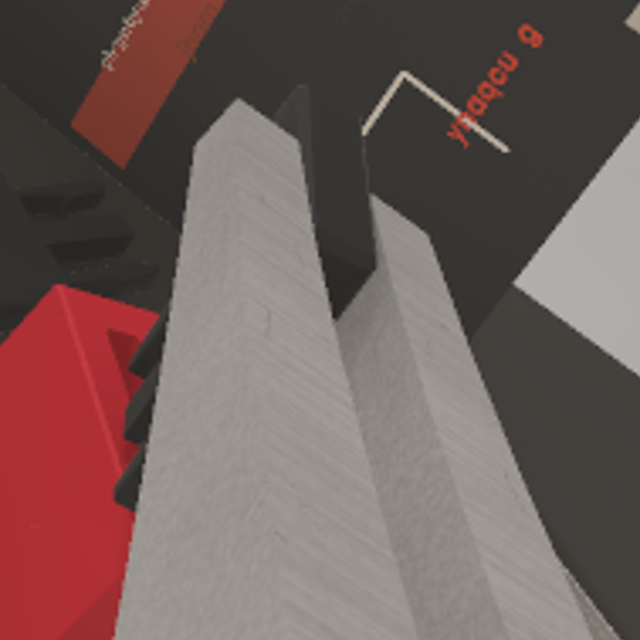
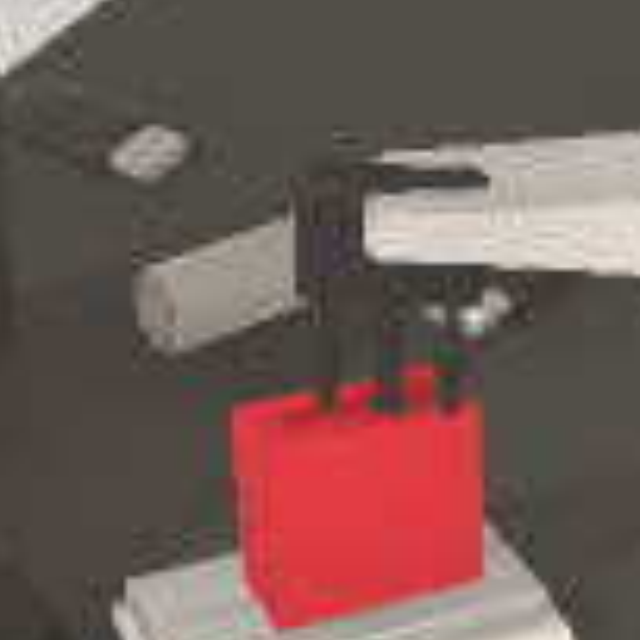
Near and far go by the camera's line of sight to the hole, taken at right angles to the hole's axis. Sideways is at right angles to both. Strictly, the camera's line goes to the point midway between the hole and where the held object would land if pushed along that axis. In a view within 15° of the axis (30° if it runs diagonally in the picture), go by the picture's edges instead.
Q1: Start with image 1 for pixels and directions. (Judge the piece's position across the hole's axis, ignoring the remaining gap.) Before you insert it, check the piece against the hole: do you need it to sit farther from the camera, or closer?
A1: Farther
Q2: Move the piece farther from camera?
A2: Yes
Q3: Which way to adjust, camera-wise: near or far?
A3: Far.
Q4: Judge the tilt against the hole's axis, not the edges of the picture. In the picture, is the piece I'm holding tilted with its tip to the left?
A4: No
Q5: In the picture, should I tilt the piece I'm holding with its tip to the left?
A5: Yes
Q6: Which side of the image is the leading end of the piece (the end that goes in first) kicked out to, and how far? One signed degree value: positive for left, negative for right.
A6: -6.2°
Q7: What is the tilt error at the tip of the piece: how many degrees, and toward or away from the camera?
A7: 7.2° away from the camera
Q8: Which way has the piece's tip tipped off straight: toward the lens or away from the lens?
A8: Away from the lens, by 7.2°.
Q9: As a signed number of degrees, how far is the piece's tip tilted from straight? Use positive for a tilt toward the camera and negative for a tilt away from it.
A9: -7.2°
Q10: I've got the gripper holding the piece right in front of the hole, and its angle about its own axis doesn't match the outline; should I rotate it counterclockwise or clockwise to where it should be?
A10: Rotate it 25.2° counterclockwise.
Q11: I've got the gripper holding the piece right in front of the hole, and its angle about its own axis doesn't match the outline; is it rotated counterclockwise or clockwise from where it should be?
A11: It's rotated 25.2° clockwise from where it should be.
